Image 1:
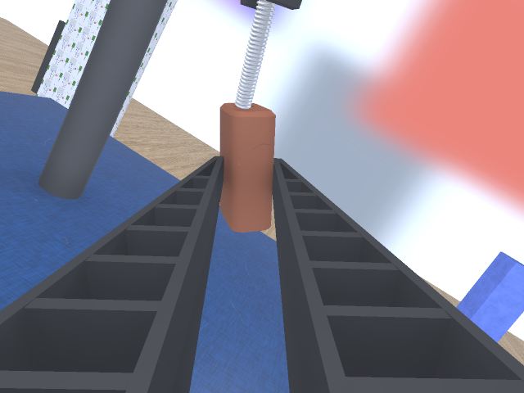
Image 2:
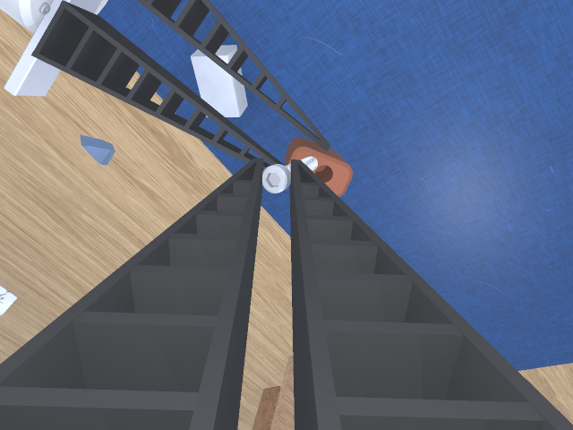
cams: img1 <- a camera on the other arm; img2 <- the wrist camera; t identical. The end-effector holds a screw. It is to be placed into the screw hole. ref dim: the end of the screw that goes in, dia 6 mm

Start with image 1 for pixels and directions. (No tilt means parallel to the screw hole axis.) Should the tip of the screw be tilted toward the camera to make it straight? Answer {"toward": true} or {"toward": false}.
{"toward": true}

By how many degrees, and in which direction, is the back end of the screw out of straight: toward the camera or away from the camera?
17.9°, toward the camera

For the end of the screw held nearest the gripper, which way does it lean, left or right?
right

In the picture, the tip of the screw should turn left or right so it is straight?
right

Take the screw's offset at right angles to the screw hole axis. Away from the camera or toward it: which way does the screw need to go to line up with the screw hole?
away

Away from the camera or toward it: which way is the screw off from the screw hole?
toward

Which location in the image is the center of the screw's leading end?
(242, 105)

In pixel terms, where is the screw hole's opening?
(244, 106)

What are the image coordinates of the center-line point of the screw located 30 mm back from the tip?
(263, 15)

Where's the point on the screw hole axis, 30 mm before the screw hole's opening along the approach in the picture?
(245, 16)

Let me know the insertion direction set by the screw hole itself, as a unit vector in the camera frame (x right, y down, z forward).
[-0.03, 0.94, 0.34]

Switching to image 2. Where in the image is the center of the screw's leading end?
(311, 163)

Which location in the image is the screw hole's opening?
(324, 173)

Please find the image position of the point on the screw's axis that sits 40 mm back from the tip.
(276, 178)

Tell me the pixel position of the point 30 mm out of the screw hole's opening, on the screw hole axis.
(332, 189)

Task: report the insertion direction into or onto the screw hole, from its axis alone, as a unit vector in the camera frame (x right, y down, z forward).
[-0.01, -0.28, 0.96]

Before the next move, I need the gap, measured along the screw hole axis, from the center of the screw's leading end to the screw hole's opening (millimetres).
1.1 mm

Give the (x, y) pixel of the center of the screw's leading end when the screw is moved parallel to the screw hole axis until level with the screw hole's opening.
(311, 162)

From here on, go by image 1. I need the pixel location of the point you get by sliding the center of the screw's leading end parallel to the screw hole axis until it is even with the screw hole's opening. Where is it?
(242, 108)
